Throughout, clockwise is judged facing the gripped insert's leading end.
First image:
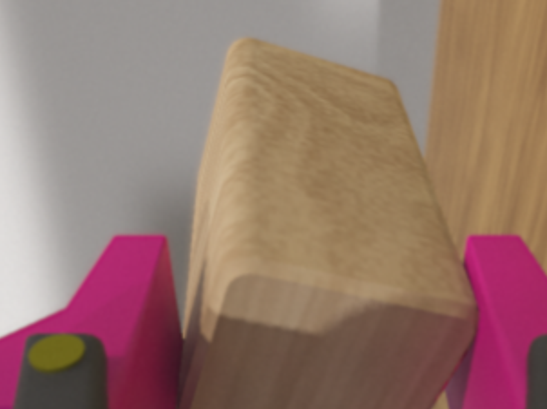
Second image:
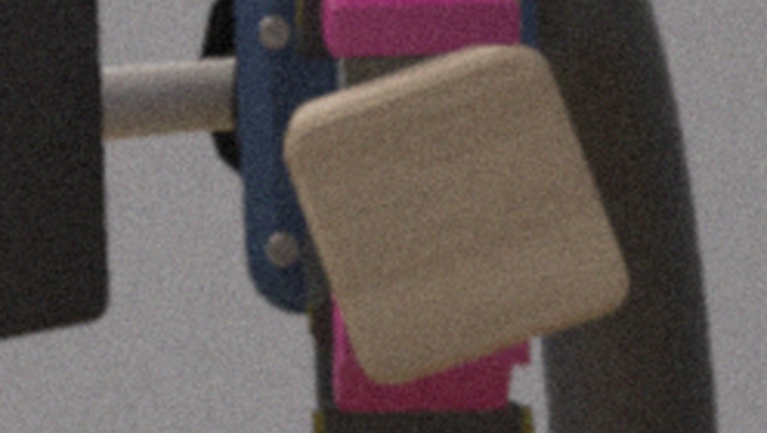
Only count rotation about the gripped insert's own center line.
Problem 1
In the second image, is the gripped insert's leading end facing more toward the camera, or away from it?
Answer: Toward

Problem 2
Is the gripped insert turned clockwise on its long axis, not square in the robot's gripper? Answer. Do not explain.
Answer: No
